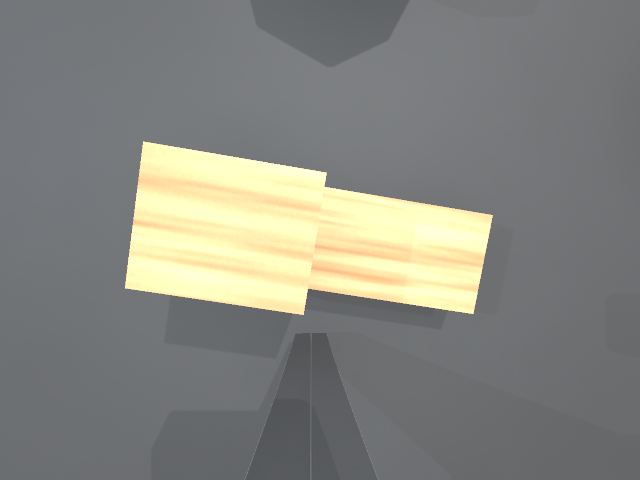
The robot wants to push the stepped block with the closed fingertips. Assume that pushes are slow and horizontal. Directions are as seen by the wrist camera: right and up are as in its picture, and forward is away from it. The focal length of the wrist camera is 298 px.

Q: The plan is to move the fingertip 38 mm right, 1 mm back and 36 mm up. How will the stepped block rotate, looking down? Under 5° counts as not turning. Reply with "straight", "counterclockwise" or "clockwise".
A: counterclockwise
